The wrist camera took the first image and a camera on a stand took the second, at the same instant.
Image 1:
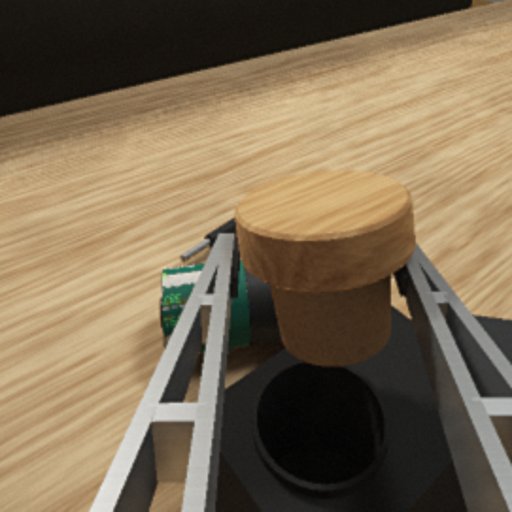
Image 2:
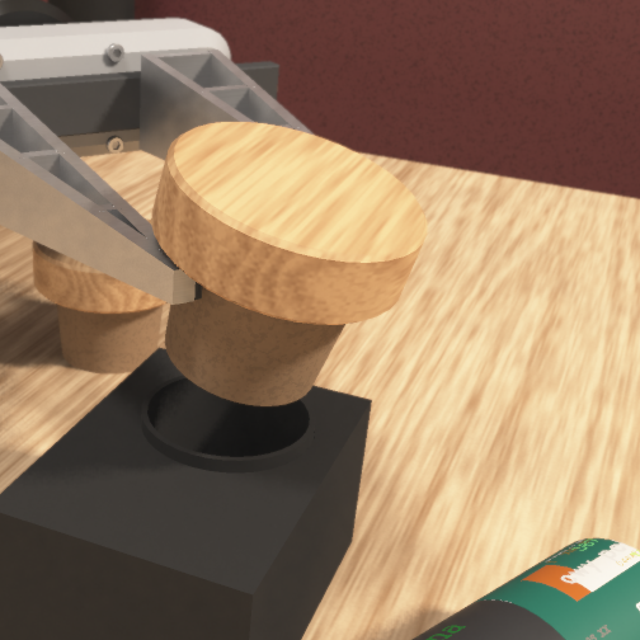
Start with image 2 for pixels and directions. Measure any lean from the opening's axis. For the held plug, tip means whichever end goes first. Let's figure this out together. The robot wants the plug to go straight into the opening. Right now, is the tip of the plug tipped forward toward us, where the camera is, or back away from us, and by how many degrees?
Back away from us, 7 degrees.
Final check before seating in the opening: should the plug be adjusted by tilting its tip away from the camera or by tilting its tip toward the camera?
It should be adjusted by tilting its tip 7° toward the camera.
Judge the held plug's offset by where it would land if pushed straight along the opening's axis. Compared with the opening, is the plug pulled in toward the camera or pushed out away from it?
Pulled in
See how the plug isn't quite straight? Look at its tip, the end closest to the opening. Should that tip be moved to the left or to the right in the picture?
Right
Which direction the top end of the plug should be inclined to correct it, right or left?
It should be inclined to the left.
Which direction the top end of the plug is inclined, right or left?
It is inclined to the right.
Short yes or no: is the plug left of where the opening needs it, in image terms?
No
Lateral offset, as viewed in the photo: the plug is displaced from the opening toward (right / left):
Right
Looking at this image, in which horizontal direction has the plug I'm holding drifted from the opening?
To the right.
